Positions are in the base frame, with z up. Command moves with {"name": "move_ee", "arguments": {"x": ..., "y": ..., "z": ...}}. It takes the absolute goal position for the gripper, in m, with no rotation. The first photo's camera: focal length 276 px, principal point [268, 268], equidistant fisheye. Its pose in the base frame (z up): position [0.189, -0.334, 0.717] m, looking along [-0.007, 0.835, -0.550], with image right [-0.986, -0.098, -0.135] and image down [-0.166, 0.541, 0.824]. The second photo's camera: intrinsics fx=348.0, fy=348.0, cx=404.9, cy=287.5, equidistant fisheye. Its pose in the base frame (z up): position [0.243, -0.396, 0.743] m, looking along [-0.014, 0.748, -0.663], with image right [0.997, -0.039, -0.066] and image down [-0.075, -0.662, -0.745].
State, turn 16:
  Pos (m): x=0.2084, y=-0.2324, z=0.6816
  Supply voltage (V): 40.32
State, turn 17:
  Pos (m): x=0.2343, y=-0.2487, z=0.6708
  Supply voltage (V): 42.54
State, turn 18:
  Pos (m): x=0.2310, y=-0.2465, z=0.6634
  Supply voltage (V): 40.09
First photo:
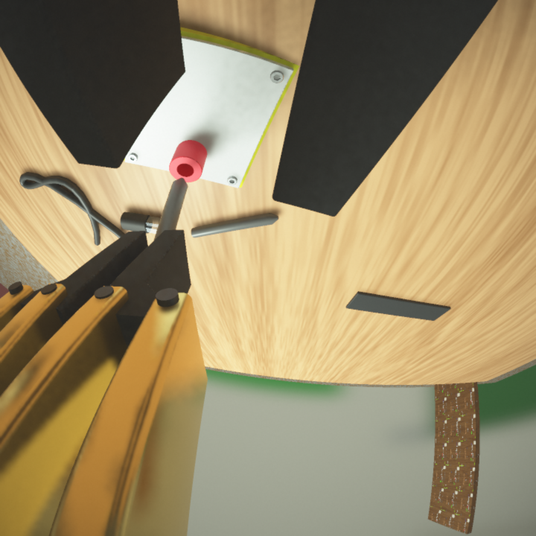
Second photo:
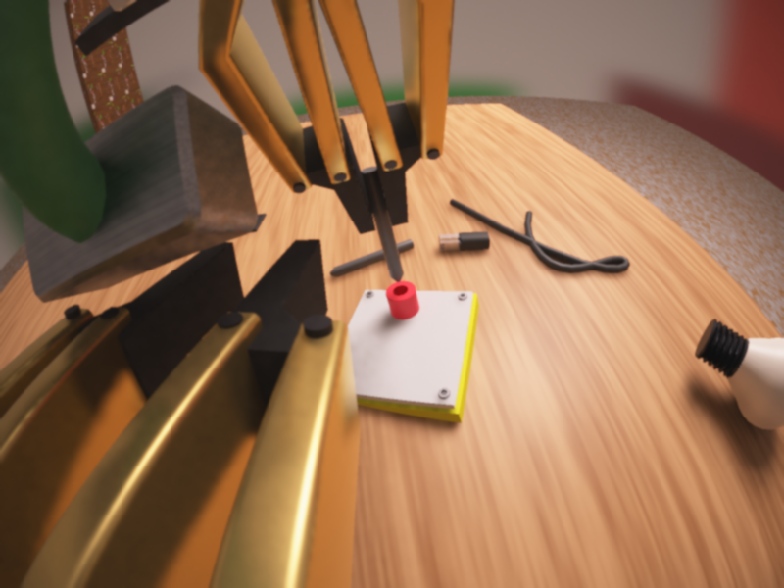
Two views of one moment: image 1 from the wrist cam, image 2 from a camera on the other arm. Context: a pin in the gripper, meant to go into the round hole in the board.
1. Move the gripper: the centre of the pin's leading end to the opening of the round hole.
{"name": "move_ee", "arguments": {"x": 0.2315, "y": -0.2473, "z": 0.6572}}
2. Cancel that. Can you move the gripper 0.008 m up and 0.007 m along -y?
{"name": "move_ee", "arguments": {"x": 0.2310, "y": -0.2535, "z": 0.6714}}
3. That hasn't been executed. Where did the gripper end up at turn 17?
x=0.2343, y=-0.2487, z=0.6708
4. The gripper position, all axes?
x=0.2310, y=-0.2465, z=0.6634
